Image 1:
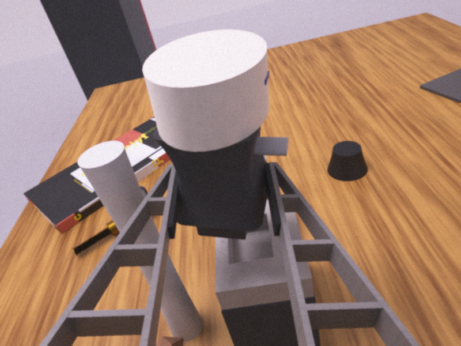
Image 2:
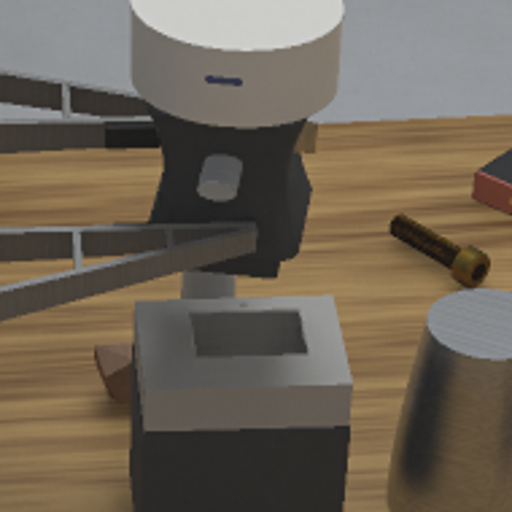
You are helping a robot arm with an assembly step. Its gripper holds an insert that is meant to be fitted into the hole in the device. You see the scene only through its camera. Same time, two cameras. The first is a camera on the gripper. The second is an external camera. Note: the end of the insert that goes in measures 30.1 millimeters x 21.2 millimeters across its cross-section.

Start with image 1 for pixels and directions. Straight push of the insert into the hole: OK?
Not yet. Swing the insert's upper end 6 deg to the left, pivoting on its lower end. Roll it 14 deg anticlockwise, as seen from its upper end. Shift the insert 7 mm to the right and 5 mm away from the viewer. Then guide it straight in.
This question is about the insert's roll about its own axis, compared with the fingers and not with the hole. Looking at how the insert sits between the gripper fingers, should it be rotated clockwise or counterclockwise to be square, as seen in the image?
Counterclockwise
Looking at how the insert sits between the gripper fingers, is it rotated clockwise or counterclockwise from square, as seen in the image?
Clockwise
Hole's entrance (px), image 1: (248, 236)
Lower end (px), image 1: (229, 214)
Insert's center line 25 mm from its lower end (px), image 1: (223, 172)
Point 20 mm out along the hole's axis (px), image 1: (241, 208)
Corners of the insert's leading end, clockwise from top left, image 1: (215, 193), (255, 195), (245, 239), (200, 235)
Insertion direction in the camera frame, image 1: [0.20, 0.79, 0.58]
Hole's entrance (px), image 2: (248, 332)
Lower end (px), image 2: (227, 250)
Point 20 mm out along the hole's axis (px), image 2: (251, 270)
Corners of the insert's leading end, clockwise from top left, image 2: (182, 222), (284, 233), (274, 279), (170, 268)
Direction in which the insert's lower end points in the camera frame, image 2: [0.00, 0.64, 0.77]
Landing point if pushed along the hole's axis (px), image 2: (224, 321)
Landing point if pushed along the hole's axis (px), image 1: (238, 247)
